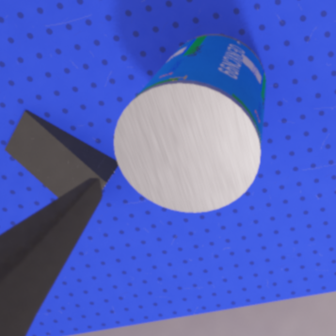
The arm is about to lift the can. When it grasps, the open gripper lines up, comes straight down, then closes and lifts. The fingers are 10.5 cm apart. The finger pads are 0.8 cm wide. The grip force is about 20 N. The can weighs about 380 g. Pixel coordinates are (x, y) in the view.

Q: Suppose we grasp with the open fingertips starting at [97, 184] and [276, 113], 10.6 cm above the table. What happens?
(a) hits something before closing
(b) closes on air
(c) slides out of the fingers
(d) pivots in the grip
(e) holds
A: e
